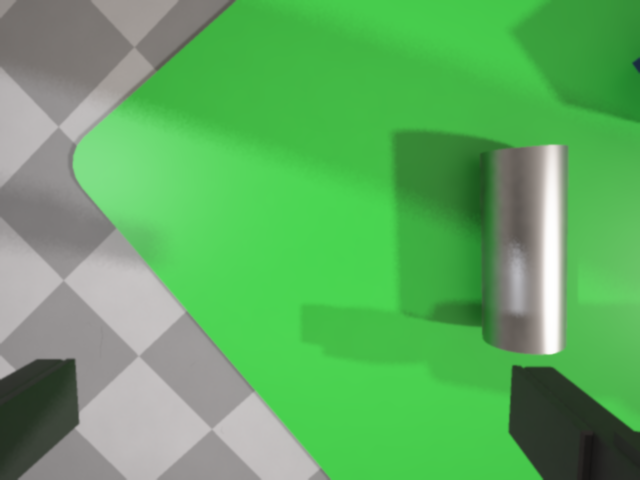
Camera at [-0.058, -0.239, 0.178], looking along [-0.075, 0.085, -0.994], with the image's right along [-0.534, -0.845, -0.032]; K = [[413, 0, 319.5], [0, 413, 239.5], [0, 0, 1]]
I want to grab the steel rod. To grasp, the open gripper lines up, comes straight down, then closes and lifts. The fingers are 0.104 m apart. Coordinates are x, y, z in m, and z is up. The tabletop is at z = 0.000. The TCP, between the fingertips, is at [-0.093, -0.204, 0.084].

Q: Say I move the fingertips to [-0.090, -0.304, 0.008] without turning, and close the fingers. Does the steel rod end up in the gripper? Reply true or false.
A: true

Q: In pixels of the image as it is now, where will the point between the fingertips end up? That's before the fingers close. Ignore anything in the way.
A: [513, 176]

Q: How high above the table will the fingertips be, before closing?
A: 0.008 m

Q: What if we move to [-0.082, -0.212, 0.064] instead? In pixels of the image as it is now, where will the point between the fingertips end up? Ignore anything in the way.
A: [298, 316]

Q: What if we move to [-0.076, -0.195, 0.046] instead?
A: [248, 312]

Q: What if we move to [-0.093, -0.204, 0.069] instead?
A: [295, 369]

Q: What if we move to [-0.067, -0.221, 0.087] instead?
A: [287, 271]
